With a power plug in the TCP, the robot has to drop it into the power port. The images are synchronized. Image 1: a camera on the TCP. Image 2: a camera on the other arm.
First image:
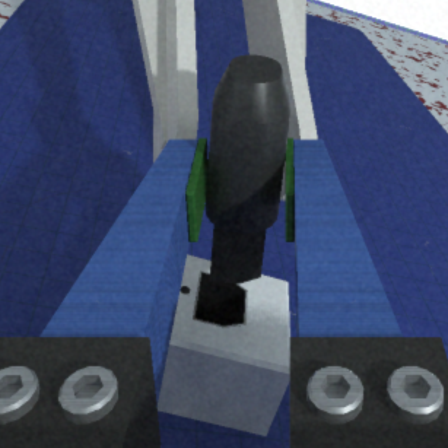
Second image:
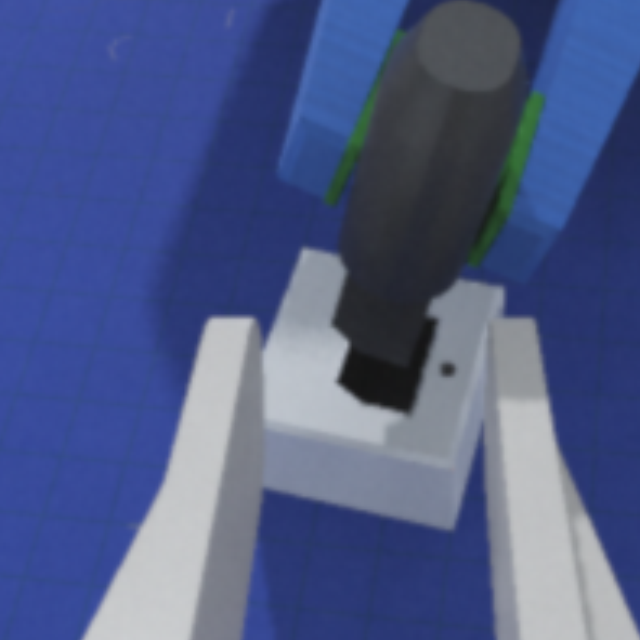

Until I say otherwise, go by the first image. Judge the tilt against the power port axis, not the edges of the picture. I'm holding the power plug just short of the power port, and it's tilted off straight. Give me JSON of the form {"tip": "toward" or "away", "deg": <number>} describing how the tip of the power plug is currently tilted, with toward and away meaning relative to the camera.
{"tip": "away", "deg": 7}

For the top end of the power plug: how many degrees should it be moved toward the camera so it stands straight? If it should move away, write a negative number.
-7°
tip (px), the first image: x=237, y=259
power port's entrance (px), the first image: x=221, y=300
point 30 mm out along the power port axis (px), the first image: x=267, y=176
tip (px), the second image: x=381, y=308
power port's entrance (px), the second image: x=385, y=357
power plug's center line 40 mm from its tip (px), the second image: x=464, y=60
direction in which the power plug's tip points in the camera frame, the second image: [-0.21, 0.58, 0.79]
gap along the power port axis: 10.4 mm
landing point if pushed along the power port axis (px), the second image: x=385, y=357
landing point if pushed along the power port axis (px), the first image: x=221, y=300

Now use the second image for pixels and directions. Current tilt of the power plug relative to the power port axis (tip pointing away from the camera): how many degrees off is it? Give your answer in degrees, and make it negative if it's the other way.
0
